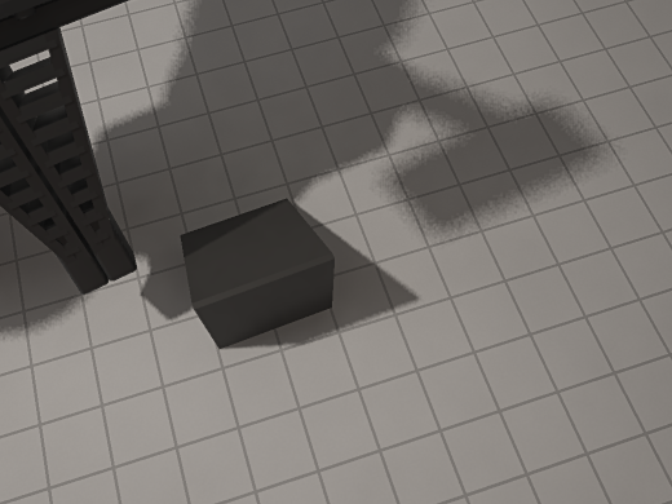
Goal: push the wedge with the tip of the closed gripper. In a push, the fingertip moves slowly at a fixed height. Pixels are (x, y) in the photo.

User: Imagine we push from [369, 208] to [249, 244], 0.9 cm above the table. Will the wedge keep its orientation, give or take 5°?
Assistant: No
